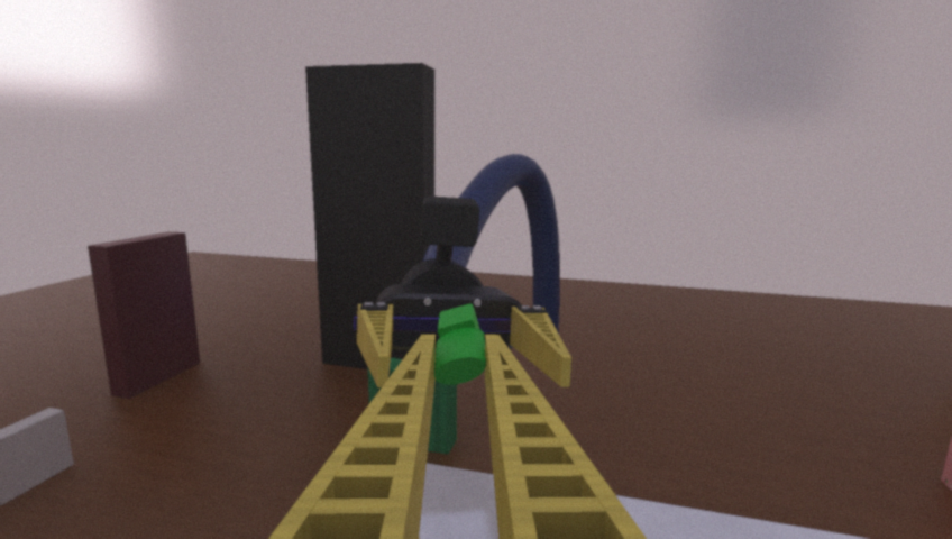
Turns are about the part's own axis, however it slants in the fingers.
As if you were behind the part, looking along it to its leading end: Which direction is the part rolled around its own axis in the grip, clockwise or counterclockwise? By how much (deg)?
16° counterclockwise
